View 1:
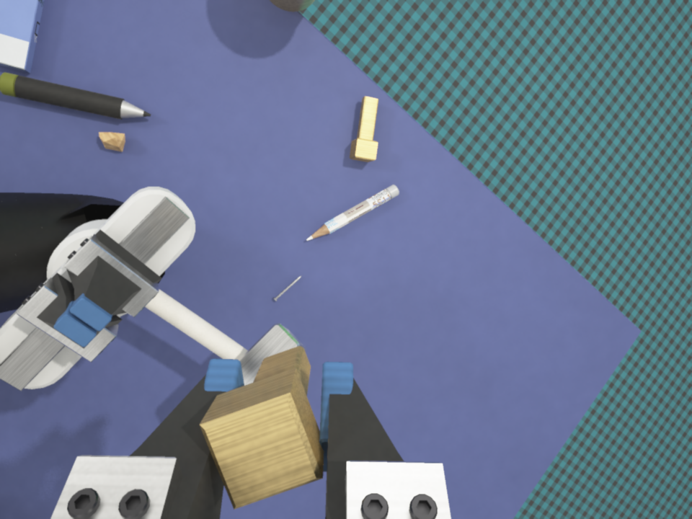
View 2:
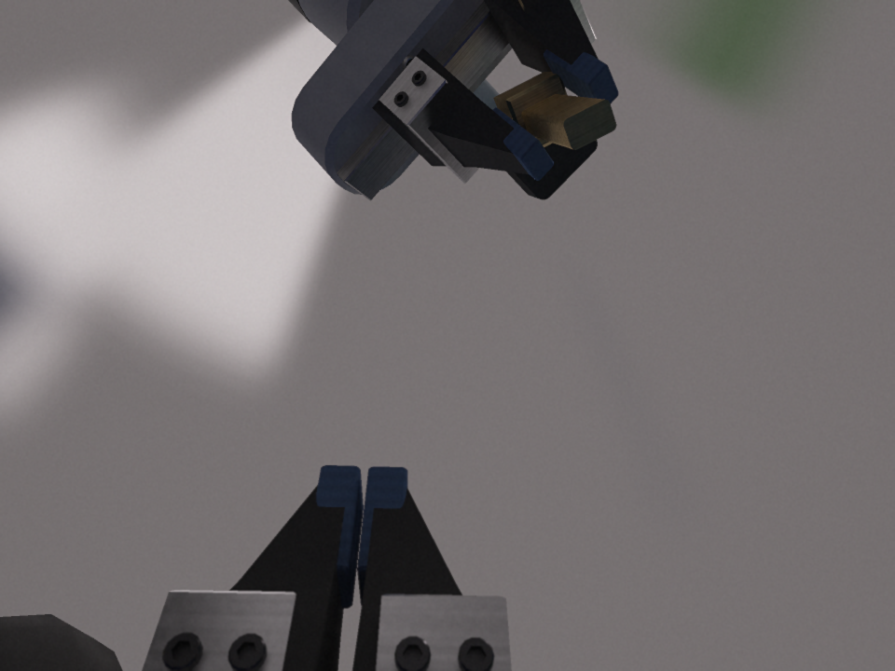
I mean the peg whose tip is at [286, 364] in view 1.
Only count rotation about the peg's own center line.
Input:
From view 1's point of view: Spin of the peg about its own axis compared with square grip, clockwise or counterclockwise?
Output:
counterclockwise
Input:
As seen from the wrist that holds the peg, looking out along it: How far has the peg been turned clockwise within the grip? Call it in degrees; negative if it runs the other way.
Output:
-22
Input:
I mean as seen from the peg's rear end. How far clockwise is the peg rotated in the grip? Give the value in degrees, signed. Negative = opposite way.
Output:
-22
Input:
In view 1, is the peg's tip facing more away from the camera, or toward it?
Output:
away
